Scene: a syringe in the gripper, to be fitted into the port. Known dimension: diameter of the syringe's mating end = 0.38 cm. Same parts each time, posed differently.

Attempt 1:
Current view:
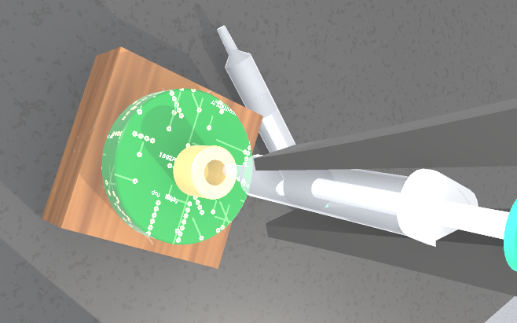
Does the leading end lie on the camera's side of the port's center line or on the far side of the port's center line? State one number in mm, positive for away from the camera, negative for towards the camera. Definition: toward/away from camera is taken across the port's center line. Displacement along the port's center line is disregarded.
-1

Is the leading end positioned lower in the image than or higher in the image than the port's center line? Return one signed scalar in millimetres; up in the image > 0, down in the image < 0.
1
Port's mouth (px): [215, 172]

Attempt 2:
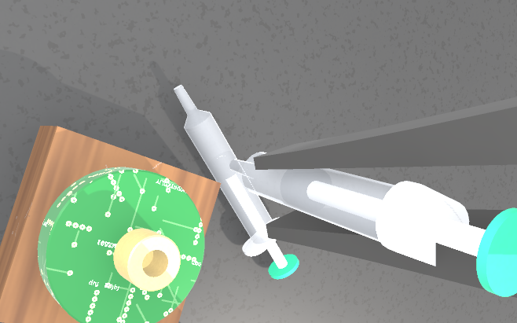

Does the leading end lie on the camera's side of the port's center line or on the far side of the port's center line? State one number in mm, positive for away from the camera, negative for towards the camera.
10

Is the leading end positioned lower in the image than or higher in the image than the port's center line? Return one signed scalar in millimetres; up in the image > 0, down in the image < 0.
30
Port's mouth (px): [155, 263]

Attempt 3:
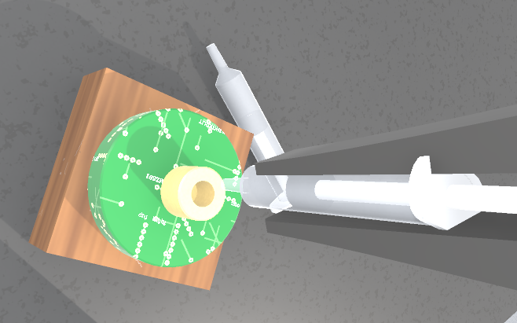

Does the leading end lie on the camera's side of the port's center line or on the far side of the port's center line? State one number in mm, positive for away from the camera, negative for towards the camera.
2

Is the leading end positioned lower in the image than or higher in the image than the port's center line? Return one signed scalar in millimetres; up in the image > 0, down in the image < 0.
3
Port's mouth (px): [203, 193]
